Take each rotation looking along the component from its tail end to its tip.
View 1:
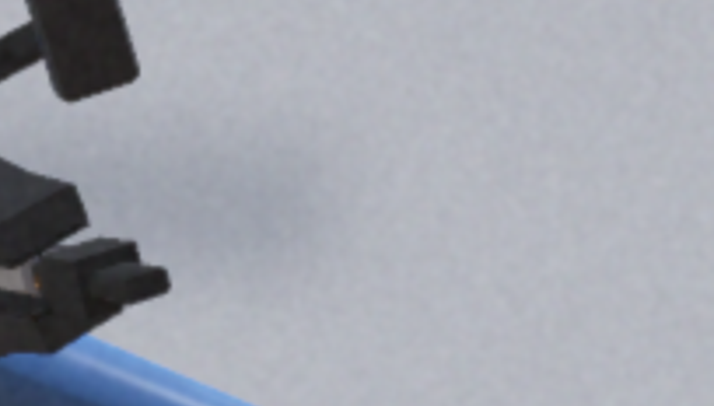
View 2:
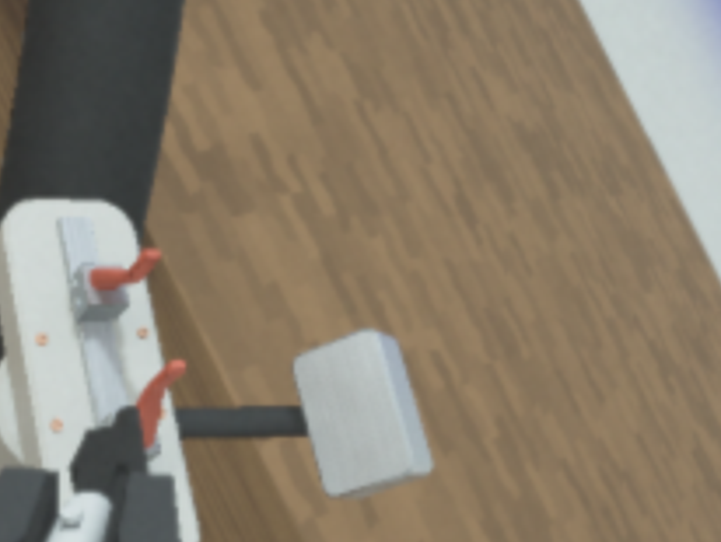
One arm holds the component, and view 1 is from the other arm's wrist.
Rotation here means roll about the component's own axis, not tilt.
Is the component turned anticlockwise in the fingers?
yes
